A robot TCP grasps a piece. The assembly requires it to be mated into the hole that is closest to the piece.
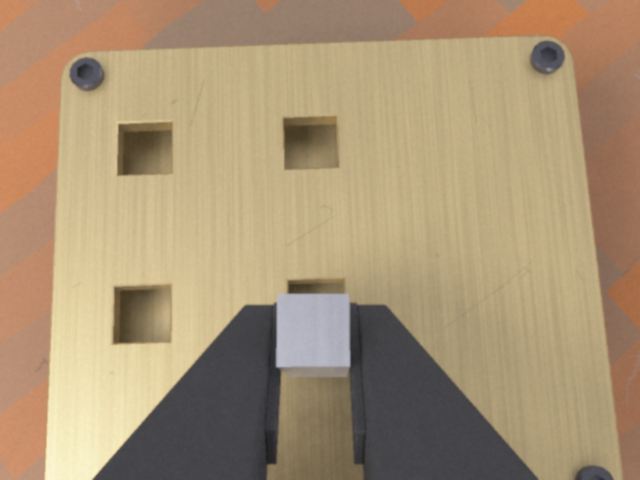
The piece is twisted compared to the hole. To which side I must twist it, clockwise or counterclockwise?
Counterclockwise
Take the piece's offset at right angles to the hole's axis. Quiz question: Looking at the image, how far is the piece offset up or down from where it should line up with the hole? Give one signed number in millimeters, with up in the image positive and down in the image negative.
-8 mm
